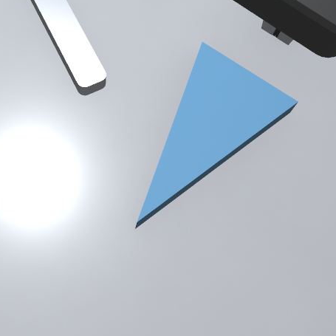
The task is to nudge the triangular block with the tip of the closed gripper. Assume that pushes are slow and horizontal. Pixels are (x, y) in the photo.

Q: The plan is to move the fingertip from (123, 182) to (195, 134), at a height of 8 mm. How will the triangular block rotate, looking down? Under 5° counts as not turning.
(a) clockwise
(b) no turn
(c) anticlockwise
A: c
